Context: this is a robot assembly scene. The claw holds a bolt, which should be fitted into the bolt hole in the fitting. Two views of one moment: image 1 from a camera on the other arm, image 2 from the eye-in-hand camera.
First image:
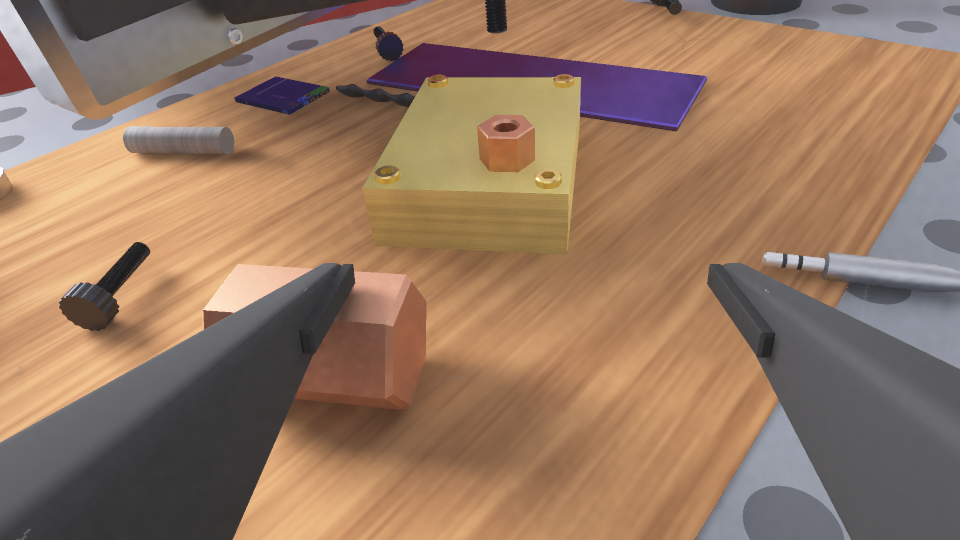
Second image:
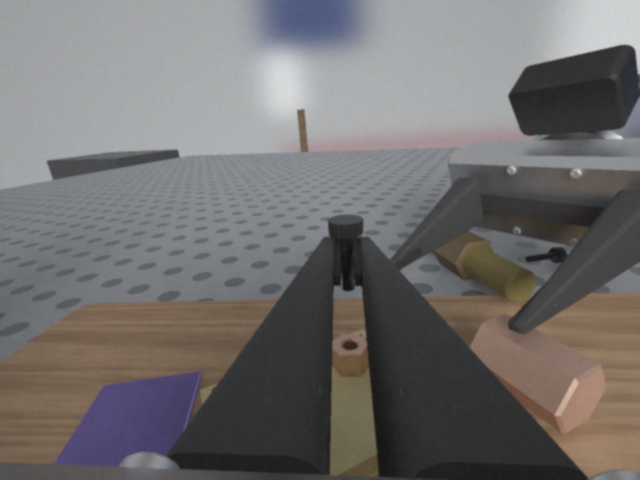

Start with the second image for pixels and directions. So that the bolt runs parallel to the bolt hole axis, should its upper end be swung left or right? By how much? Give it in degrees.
left, 0.7 deg
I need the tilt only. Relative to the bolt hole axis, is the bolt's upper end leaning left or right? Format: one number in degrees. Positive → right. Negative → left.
0.7
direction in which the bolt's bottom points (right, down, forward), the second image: [0.07, 0.94, 0.35]
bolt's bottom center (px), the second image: (348, 288)
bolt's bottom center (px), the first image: (497, 30)
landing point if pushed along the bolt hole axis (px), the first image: (502, 125)
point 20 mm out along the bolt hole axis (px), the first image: (501, 50)
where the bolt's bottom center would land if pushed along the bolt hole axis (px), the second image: (351, 345)
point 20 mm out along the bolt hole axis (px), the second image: (347, 299)
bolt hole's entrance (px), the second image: (350, 344)
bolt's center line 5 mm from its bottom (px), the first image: (495, 8)
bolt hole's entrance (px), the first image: (505, 125)
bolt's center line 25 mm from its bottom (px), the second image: (345, 223)
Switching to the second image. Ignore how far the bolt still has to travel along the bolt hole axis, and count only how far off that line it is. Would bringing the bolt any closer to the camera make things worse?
Yes
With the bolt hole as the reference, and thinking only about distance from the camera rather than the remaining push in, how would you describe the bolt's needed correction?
Further from the camera
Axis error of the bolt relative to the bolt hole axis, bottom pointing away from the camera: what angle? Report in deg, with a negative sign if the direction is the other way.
0.1
